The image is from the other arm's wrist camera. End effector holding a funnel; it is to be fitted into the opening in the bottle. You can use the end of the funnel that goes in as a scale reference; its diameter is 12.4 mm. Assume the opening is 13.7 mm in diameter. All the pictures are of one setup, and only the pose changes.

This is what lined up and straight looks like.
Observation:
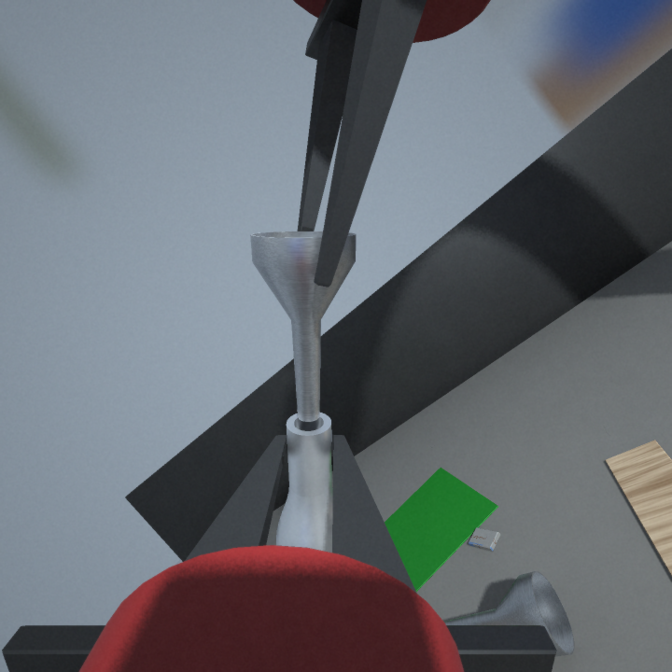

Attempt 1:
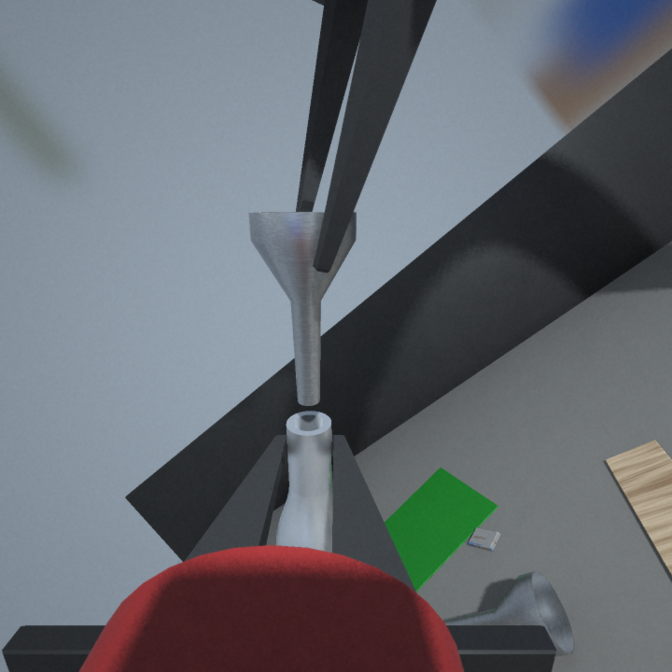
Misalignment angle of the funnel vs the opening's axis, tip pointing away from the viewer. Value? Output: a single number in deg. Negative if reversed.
0
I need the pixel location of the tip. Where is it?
[308, 400]
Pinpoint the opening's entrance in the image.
[308, 422]

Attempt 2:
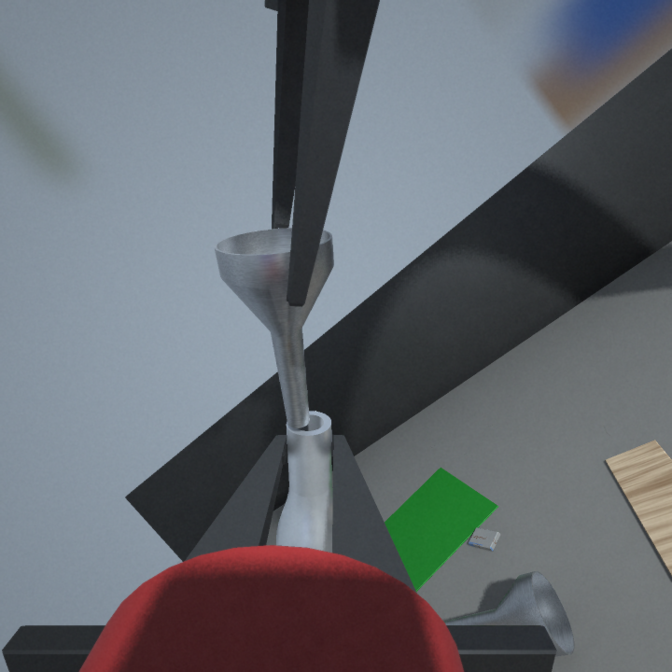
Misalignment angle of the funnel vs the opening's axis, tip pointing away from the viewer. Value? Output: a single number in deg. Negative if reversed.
8
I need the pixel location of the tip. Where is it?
[298, 420]
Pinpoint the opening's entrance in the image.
[308, 422]

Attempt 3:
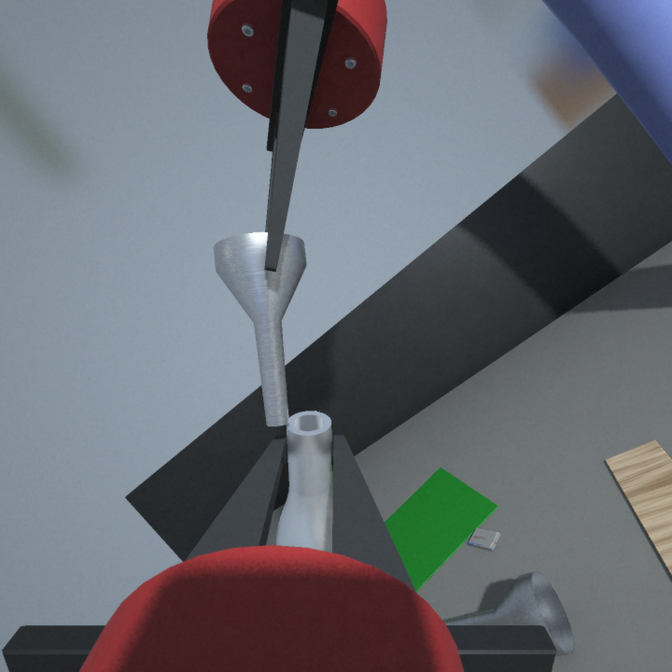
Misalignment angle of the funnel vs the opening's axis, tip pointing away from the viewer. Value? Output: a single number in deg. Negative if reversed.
-21
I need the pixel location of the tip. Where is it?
[278, 424]
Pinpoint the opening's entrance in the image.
[308, 422]

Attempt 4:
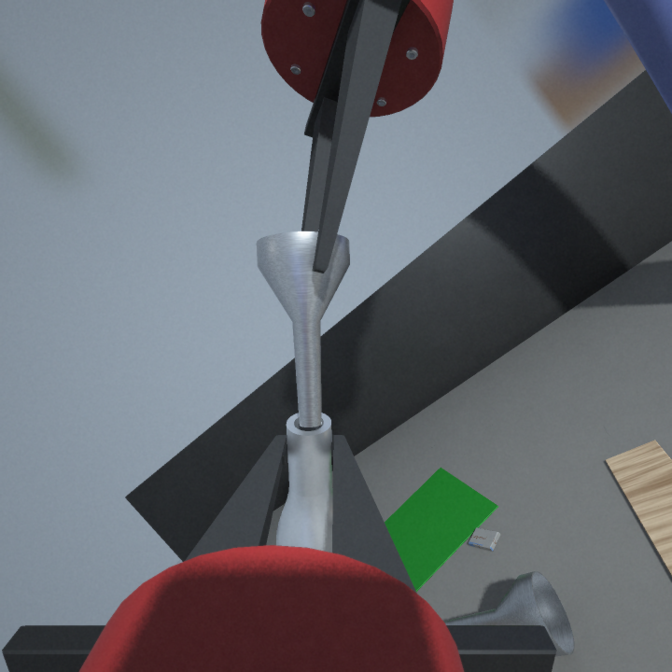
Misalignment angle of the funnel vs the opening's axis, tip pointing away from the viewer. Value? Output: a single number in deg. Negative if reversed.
-17
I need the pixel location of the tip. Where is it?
[310, 424]
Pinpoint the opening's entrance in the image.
[308, 422]

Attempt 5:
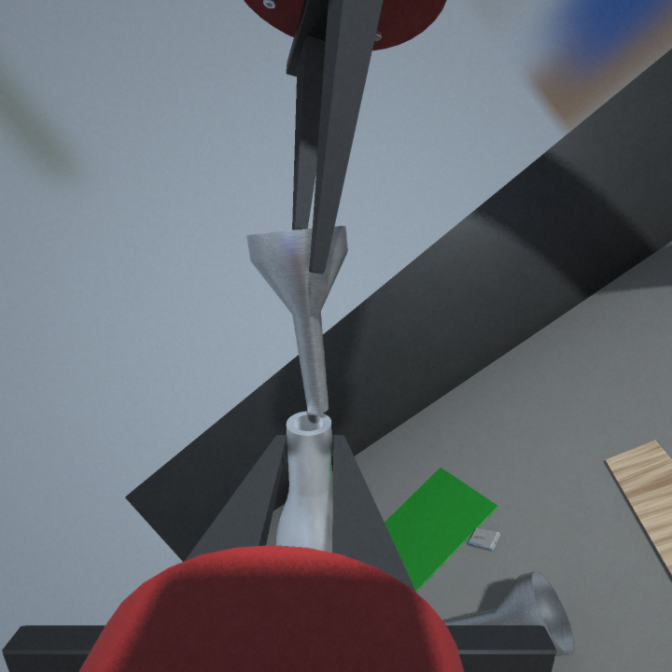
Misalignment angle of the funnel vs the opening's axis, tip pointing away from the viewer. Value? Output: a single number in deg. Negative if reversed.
-4
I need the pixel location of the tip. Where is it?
[318, 408]
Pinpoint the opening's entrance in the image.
[308, 422]

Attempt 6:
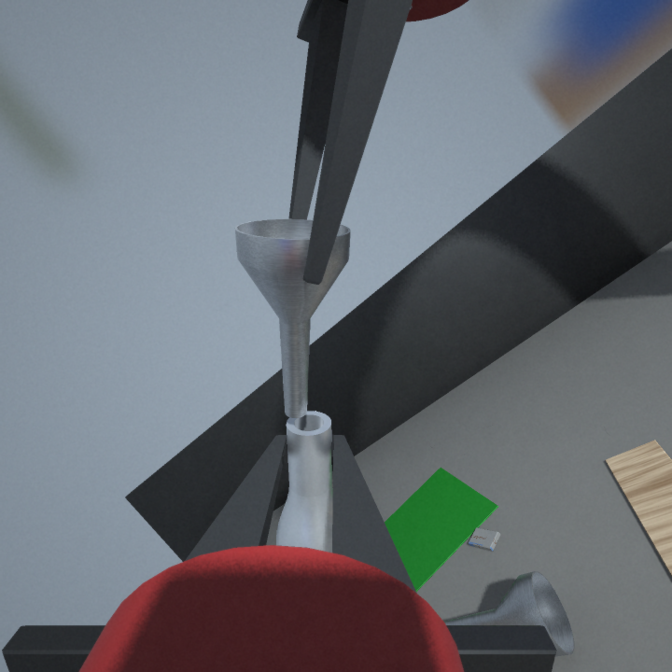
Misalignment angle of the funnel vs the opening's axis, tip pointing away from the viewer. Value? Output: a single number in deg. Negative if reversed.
7
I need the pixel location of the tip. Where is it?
[295, 411]
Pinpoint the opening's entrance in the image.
[308, 422]
